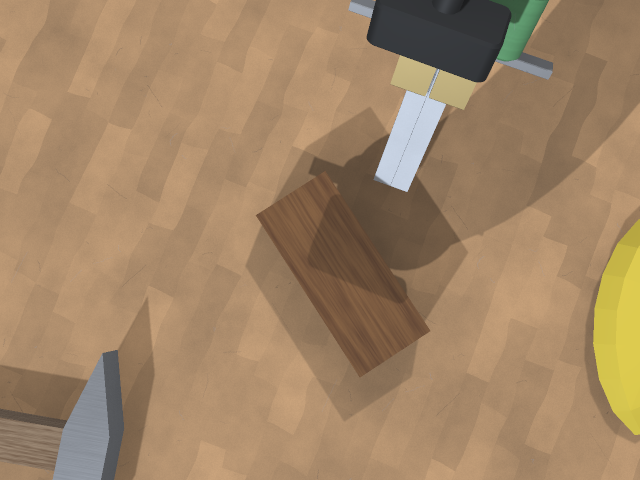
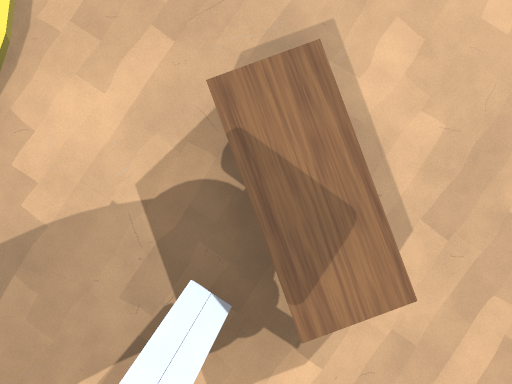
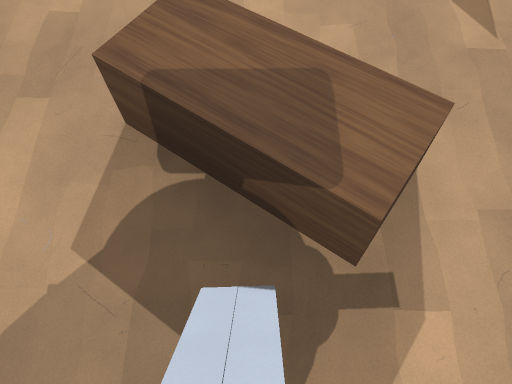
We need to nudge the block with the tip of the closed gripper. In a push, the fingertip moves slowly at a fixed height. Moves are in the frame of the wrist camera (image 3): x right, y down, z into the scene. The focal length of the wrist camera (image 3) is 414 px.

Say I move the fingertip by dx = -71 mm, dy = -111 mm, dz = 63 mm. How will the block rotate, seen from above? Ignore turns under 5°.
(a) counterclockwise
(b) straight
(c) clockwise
c
